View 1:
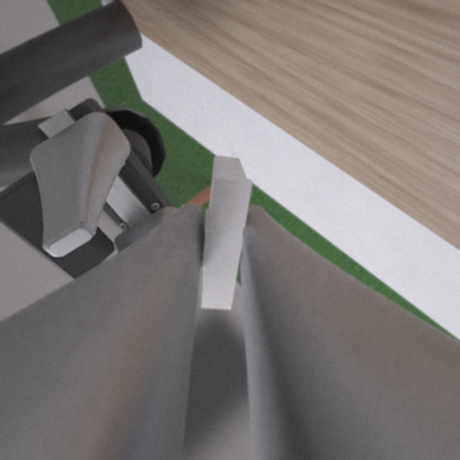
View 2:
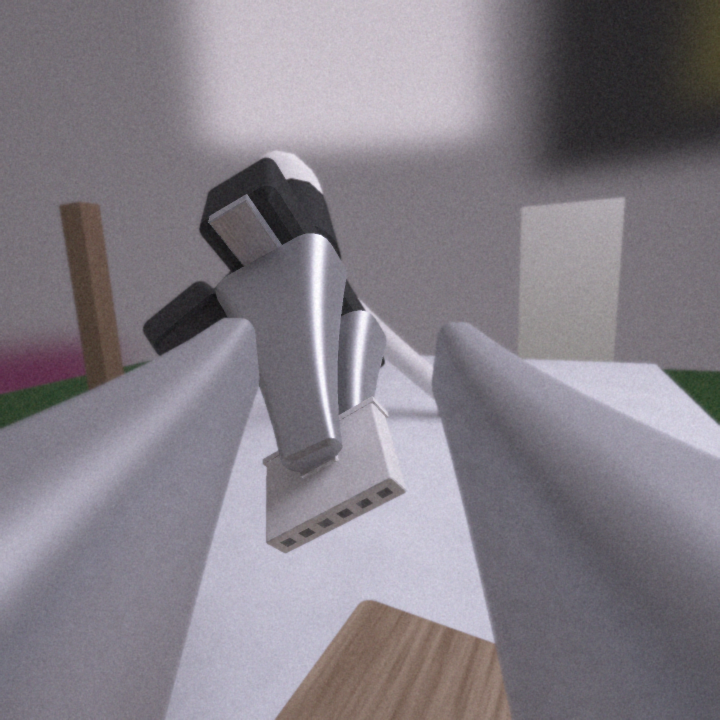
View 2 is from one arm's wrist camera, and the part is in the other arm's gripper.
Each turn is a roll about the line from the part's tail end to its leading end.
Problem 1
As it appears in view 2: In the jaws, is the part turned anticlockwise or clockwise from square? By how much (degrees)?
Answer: 6 degrees anticlockwise

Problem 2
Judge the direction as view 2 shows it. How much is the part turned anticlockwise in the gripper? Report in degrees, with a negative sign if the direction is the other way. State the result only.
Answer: +6

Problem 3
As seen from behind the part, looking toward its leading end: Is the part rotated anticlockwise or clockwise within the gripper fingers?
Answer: clockwise
